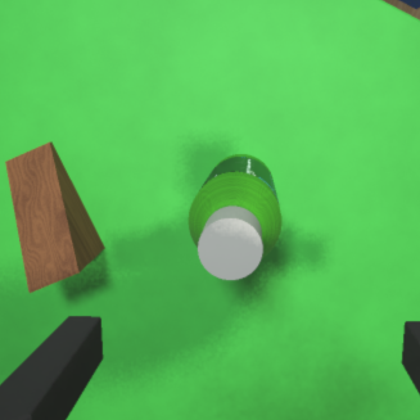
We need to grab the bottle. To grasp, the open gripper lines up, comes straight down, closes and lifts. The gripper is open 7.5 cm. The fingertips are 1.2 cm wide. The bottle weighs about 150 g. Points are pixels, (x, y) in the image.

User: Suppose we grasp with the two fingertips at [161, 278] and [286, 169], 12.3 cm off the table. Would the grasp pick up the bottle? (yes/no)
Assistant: yes
